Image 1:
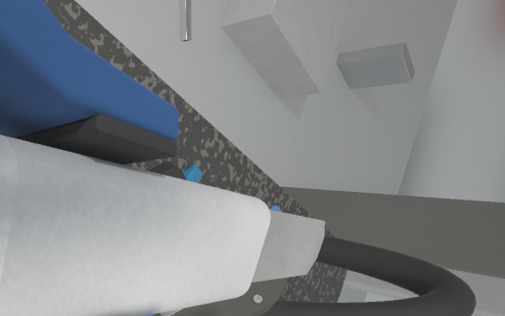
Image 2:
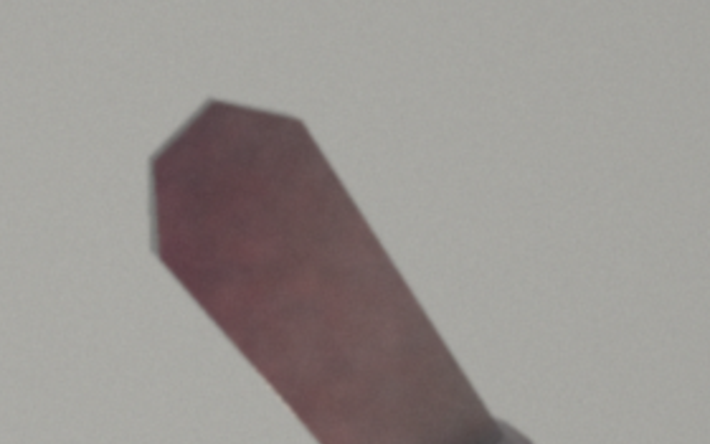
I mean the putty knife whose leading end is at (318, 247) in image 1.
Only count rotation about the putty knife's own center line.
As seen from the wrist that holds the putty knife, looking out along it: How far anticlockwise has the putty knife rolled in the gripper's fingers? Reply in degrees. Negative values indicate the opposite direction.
-16
